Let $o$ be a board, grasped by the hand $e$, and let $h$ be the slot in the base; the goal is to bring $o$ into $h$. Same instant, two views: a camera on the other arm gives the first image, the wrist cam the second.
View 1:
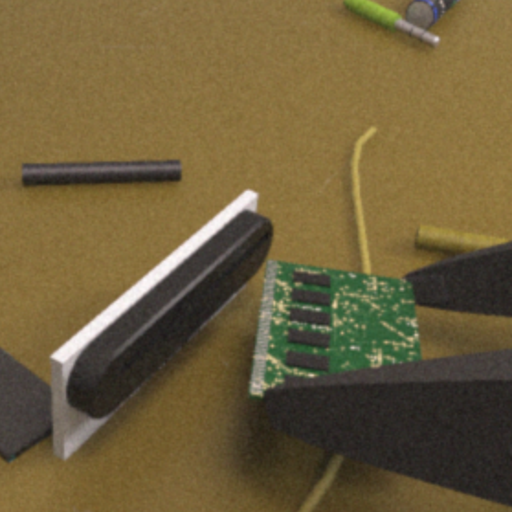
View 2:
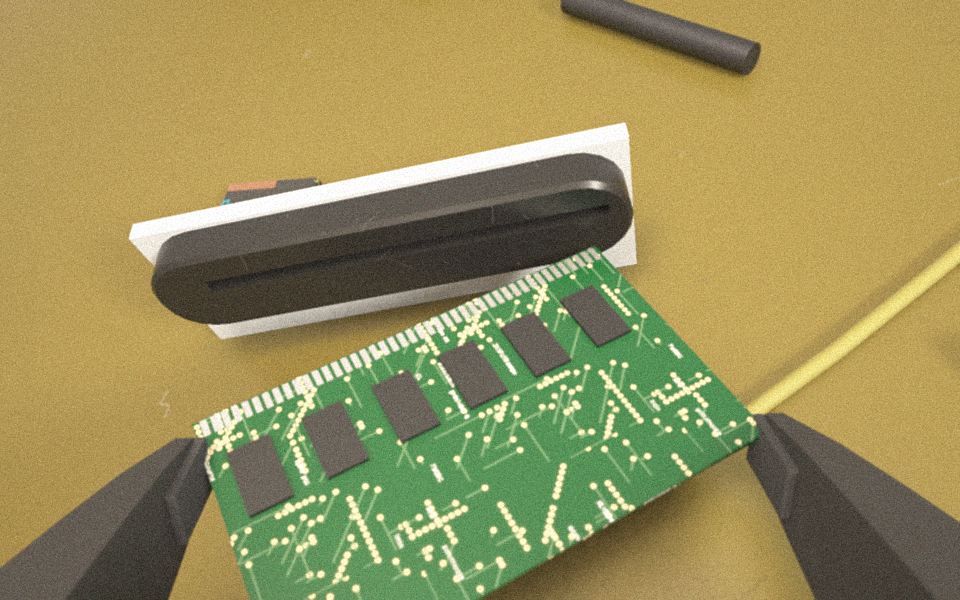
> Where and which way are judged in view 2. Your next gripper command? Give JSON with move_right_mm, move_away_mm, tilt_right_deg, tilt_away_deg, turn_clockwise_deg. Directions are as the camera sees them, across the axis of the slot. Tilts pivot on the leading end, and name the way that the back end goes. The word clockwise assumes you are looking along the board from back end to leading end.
{"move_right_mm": -1.6, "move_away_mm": 0.5, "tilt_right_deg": -24, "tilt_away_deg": 7, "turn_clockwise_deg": -11}
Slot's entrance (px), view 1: (200, 297)
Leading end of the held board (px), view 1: (258, 320)
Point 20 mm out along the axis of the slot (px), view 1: (251, 321)
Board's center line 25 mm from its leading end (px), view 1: (333, 331)
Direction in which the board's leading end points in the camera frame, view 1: [-0.99, -0.15, 0.02]
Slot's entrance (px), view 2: (402, 250)
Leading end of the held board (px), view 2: (410, 329)
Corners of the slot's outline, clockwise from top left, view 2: (205, 282), (608, 204), (609, 216), (213, 291)
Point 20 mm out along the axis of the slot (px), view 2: (402, 324)
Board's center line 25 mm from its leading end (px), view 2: (468, 421)
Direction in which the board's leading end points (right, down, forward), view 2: [-0.48, -0.65, 0.59]
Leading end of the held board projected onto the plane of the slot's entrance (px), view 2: (409, 248)
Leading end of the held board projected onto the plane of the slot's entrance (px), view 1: (203, 295)

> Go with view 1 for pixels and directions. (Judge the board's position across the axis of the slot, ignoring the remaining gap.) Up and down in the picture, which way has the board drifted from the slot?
Up

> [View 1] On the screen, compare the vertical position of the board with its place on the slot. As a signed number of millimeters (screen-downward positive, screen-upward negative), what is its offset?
-1 mm

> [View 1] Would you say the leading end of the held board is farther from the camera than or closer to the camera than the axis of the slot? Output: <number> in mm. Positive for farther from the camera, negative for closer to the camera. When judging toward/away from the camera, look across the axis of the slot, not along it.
+1

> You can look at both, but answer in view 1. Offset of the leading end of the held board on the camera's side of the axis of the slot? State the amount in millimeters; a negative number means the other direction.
-1
